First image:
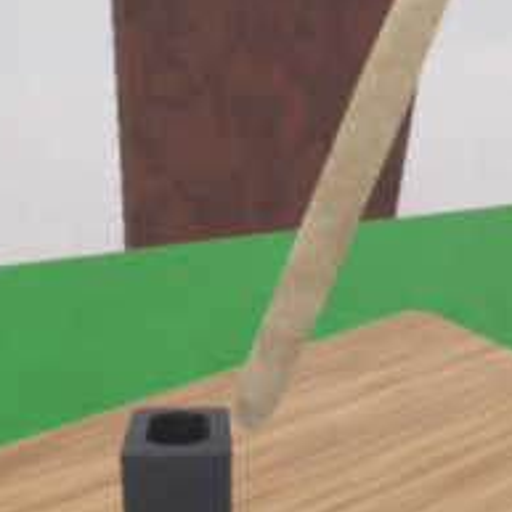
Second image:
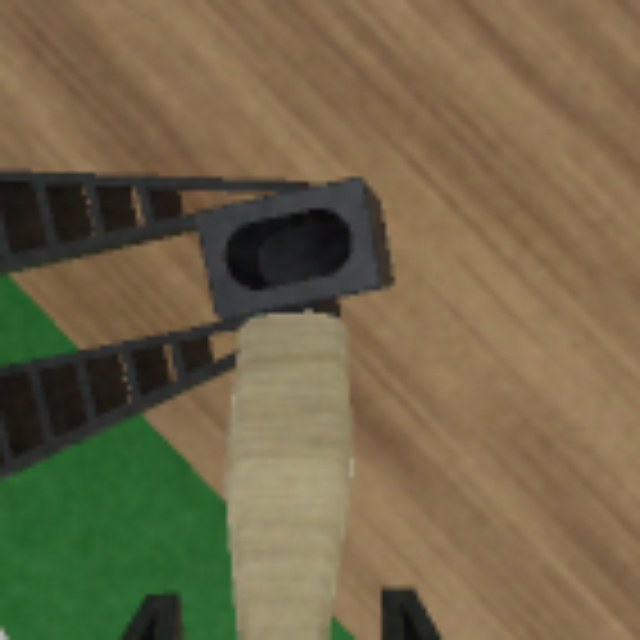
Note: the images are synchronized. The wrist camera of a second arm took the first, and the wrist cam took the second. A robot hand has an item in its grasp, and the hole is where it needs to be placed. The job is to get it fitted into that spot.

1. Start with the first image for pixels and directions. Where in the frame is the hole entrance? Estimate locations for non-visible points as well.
(178, 427)
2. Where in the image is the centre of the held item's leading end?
(248, 422)
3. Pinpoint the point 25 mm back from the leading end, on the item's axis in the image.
(323, 240)
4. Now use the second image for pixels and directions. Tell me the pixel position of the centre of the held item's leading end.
(293, 324)
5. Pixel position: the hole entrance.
(288, 249)
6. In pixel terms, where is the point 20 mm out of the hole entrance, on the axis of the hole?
(270, 246)
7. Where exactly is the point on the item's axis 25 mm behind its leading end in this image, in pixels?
(290, 405)
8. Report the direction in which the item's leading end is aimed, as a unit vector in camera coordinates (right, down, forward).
[0.02, -0.59, 0.81]
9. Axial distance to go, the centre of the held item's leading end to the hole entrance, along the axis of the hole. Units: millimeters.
1.0 mm
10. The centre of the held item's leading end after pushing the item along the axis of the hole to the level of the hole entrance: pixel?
(294, 324)
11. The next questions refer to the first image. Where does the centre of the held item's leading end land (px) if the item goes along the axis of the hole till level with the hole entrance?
(248, 429)
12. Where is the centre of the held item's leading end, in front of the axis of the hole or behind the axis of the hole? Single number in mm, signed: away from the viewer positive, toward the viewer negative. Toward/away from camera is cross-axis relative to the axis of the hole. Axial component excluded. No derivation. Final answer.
-1.0
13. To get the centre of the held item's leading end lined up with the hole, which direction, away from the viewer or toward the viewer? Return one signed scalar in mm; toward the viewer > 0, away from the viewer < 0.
-1.0
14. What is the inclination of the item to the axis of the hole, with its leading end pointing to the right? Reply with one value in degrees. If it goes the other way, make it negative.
-21.6
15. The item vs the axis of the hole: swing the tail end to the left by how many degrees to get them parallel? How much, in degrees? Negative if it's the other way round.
21.6
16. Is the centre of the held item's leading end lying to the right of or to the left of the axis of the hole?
Right
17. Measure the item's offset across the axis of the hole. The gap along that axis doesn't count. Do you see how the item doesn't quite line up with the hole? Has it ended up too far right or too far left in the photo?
It's ended up too far right.
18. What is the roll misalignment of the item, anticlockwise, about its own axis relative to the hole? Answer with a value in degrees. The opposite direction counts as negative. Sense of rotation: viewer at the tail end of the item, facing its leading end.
-10.4
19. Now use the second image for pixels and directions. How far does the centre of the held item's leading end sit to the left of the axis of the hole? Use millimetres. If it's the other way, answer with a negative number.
-0.9
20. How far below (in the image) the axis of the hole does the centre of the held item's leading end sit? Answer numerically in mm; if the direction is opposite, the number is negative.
10.0
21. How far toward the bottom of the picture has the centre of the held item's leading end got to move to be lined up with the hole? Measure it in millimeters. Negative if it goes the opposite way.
-10.0
